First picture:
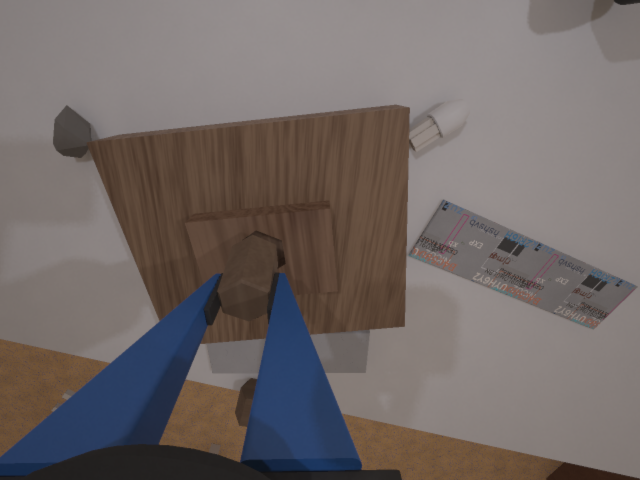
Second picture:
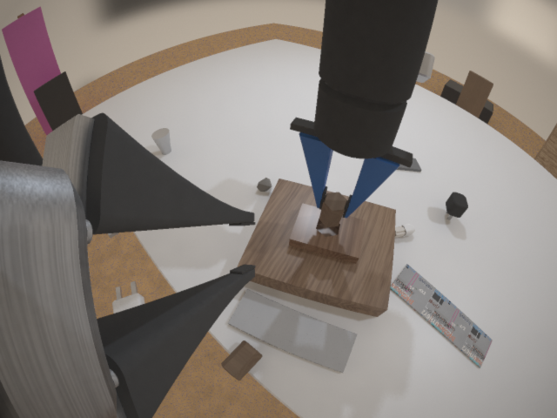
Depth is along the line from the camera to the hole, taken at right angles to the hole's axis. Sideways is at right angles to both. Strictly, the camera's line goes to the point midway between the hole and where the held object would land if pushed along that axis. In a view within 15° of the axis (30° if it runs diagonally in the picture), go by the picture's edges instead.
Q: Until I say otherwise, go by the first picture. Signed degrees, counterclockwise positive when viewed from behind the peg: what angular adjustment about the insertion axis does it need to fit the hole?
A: +5
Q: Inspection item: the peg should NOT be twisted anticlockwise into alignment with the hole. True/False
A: False
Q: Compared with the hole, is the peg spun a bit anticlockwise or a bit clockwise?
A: clockwise
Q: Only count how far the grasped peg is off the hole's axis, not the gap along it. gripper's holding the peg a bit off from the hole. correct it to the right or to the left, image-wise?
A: to the right
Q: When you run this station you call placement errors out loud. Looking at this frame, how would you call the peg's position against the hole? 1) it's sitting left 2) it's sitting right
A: 1
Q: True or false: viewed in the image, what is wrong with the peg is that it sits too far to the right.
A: False
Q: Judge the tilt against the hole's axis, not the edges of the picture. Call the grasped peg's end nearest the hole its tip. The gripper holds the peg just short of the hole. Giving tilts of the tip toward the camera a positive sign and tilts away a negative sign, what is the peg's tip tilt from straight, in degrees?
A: +7°
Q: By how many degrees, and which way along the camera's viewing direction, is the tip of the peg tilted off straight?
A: 7° toward the camera
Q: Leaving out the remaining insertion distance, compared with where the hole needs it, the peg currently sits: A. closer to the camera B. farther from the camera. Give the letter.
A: A
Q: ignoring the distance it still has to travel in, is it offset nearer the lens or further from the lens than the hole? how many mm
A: nearer the lens, 4.1 mm
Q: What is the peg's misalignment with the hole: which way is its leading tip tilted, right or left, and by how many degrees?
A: Left, 4 degrees
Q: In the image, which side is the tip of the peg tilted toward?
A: Left
